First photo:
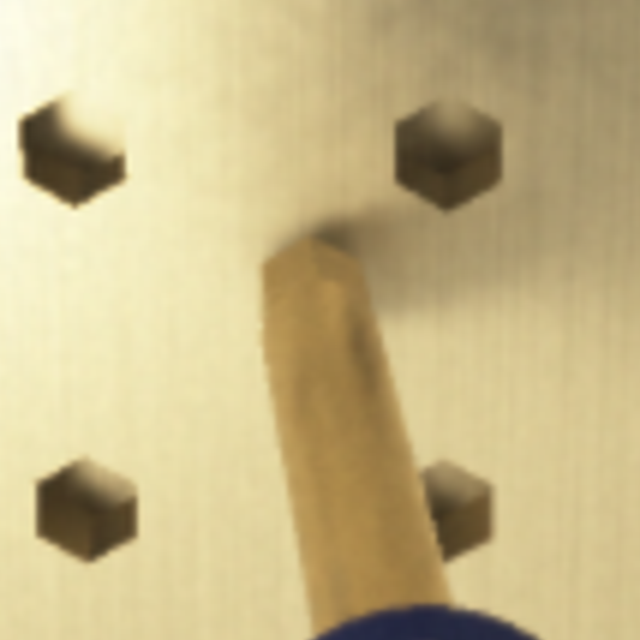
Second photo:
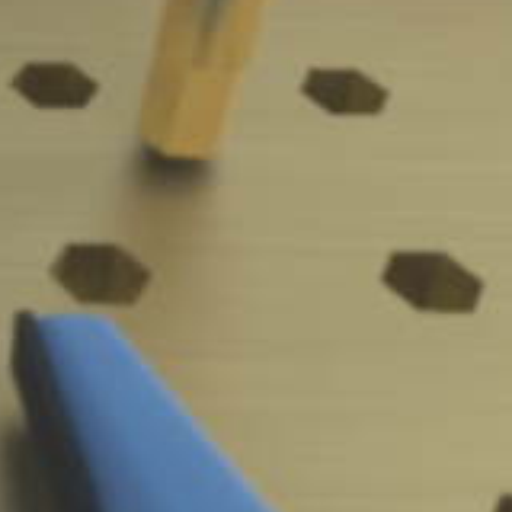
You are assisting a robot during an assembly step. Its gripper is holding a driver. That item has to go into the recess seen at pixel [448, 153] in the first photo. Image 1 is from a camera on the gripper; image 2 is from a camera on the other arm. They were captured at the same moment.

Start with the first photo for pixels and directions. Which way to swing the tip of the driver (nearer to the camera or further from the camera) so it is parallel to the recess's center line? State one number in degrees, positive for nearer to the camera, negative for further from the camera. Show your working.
Tip at (309, 287)
50 mm back along its center line: (376, 586)
If it were straight, that would be at (296, 532)
The difference has a component of 57.4 px further from the camera
At about 15.11 px/mm, that's 57.4 / 15.11 = 3.8 mm
Its rear end leans asin(3.8 / 50) = 4° that way, so its tip points nearer to the camera
Final answer: -4
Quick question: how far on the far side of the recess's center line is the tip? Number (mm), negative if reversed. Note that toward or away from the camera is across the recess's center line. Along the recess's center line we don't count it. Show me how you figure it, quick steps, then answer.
The first photo: tip at (309, 287), recess at (448, 153)
The second photo: tip at (178, 139), recess at (54, 85)
Let g be the gap along the axis, d the offset away from the first photo's camera, and s the offset to the right in the first photo
s ≈ -10.6 mm
In the first photo it looks 8.9 mm out along the axis: 0.26 g + 0.96 d + 0.09 s = 8.9
In the second photo it looks -3.3 mm out along the axis: 0.82 g + 0.14 d + 0.56 s = -3.3
Solving: g = 1.5 mm, d = 9.8 mm
Final answer: 9.8
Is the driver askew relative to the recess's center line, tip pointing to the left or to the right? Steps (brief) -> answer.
Tip at (309, 287)
50 mm back along its center line: (376, 586)
If it were straight, that would be at (296, 532)
The difference has a component of 78.0 px to the right
At about 16.32 px/mm, that's 78.0 / 16.32 = 4.8 mm
Its rear end leans asin(4.8 / 50) = 6° that way, so its tip points to the left
Final answer: left
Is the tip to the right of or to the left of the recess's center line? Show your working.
Tip at (309, 287), recess at (448, 153)
Gap along the axis ≈ 1.5 mm
Pushed straight in, it lands at (309, 281)
Its miss has a component of 140.8 px to the left
Scale that way ≈ 13.24 px/mm
Offset = 140.8 / 13.24 = 10.6 mm
Final answer: left
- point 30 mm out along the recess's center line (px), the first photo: (460, 271)
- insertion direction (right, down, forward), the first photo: [-0.03, -0.43, 0.90]
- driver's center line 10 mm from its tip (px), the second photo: (202, 47)
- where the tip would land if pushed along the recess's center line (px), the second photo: (175, 151)
